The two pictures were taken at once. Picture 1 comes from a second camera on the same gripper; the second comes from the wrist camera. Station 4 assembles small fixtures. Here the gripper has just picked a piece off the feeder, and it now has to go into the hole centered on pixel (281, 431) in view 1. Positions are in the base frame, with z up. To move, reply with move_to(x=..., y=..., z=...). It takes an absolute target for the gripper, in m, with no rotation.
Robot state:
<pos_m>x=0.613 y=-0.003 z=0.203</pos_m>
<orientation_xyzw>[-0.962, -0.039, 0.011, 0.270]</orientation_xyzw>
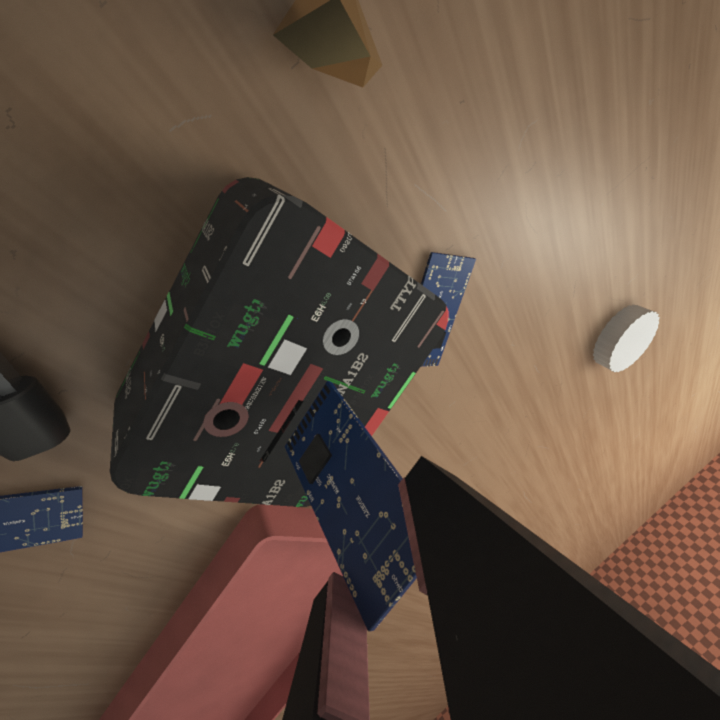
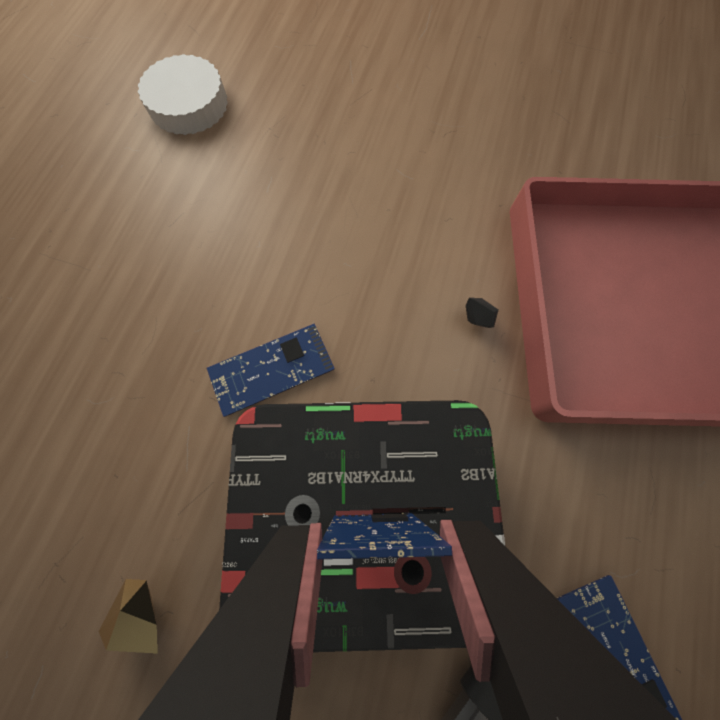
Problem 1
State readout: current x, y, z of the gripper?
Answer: x=0.613 y=-0.003 z=0.203
